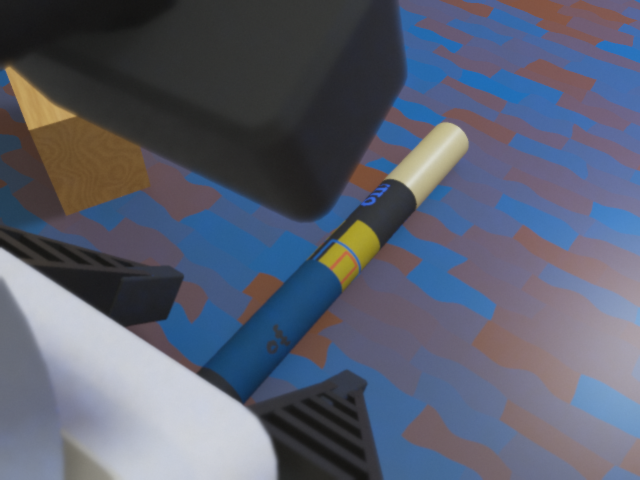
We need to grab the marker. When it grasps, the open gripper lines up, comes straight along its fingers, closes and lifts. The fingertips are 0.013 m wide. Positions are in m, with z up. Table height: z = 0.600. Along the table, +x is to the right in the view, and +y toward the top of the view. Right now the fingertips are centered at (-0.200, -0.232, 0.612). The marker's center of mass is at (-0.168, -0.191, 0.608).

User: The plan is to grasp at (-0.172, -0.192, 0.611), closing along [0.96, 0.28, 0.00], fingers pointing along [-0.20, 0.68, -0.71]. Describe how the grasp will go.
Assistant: It slips out of the fingers as they lift.
